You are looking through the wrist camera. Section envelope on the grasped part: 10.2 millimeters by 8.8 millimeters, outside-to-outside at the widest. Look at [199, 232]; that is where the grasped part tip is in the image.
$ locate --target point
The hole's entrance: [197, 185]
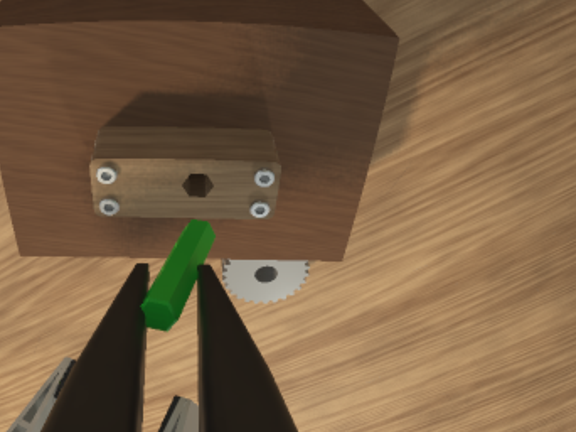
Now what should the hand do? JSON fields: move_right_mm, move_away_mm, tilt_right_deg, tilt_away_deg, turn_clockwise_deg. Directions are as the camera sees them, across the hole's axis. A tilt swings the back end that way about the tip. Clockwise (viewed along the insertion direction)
{"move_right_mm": 0.0, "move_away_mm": -1.4, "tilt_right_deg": 14, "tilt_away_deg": 14, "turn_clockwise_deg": 0}

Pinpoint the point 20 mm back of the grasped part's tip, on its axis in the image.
[182, 265]

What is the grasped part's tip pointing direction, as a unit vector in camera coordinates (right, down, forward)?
[0.27, -0.49, 0.83]

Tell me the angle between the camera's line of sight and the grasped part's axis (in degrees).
30

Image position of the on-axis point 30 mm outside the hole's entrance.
[200, 247]

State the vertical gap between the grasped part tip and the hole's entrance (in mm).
22

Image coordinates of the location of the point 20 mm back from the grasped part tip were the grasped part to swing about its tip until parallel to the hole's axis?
[201, 280]

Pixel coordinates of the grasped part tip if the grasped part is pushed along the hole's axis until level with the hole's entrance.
[198, 189]
